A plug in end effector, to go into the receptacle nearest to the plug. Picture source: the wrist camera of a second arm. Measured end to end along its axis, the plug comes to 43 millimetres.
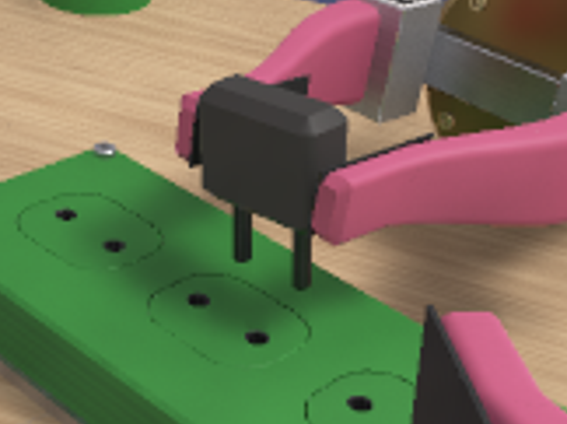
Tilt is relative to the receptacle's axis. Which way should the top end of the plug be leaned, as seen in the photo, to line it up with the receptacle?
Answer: Right
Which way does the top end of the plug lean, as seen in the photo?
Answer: Left
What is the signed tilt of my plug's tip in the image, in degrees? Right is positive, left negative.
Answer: 7°
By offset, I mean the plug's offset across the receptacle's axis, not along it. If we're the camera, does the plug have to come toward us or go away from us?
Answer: toward us
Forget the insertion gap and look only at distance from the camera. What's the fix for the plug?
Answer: Move it toward the camera.
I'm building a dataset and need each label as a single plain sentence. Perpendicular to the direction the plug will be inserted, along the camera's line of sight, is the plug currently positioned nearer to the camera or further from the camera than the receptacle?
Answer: It is positioned further from the camera.
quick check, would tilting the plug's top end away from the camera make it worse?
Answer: yes
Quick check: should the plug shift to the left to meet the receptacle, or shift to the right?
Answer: It should shift to the left.
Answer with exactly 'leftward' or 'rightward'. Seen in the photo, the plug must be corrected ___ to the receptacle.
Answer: leftward
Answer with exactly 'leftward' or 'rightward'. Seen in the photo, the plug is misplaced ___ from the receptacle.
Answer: rightward
